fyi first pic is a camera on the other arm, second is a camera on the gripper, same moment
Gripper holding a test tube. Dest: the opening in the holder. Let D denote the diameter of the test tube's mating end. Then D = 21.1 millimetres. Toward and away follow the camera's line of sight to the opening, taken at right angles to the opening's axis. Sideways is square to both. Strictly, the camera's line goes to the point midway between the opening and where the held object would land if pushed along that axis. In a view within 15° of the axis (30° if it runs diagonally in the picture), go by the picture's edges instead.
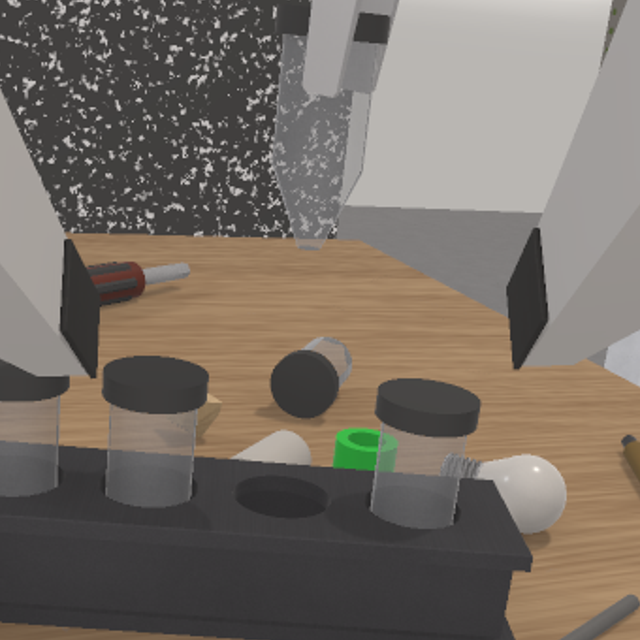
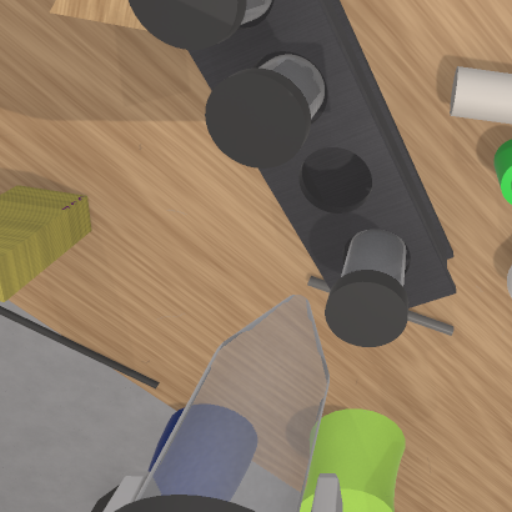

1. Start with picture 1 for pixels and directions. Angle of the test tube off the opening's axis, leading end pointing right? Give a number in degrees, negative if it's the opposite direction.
0
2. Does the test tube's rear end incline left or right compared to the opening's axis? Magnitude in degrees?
0°
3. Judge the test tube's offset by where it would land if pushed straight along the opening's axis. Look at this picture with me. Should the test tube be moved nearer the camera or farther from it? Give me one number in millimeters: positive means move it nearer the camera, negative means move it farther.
+3 mm
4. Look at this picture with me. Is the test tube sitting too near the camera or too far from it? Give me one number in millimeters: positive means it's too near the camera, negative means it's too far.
-3 mm
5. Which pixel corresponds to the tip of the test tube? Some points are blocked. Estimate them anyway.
(308, 248)
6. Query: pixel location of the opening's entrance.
(281, 496)
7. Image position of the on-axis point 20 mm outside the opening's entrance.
(289, 422)
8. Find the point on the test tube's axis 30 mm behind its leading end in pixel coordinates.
(322, 118)
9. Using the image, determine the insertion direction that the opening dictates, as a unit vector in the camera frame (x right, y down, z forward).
[-0.10, 0.95, 0.31]
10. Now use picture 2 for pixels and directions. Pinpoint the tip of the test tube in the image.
(297, 304)
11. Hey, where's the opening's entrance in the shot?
(335, 181)
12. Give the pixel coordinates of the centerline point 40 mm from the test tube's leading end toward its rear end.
(225, 496)
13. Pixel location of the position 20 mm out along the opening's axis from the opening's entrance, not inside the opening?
(323, 210)
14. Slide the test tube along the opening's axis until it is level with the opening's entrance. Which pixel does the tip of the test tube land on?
(345, 178)
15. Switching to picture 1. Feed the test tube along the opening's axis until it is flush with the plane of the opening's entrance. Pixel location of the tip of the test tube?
(282, 490)
